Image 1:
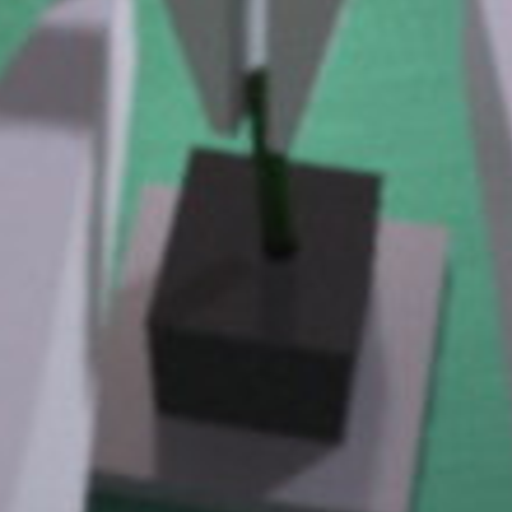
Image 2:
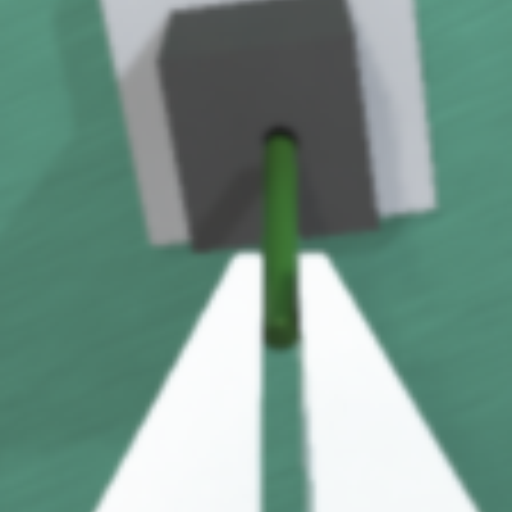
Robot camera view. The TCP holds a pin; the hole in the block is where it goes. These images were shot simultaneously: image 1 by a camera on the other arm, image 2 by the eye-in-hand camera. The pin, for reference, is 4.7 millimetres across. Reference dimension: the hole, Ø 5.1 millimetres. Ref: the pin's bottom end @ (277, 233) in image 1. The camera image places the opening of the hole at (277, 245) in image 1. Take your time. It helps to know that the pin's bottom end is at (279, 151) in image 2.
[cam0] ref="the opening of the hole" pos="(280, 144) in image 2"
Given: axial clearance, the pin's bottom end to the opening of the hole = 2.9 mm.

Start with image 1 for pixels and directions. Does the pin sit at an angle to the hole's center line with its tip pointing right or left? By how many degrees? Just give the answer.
right, 3°
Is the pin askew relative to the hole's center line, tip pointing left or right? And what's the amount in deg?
right, 3°
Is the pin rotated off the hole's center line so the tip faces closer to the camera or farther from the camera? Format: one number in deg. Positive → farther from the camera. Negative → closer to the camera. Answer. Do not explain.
8
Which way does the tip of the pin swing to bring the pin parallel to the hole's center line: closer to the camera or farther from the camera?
closer
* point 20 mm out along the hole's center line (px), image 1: (279, 164)
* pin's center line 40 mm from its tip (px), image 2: (280, 322)
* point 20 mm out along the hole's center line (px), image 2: (281, 200)
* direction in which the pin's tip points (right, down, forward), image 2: [0.00, -0.47, 0.88]
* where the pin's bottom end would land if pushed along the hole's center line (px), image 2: (279, 143)
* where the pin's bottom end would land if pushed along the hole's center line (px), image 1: (277, 244)
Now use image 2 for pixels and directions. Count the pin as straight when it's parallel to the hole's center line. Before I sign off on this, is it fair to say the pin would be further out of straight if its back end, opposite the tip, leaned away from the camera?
Yes
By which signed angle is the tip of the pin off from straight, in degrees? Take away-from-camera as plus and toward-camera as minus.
-8°
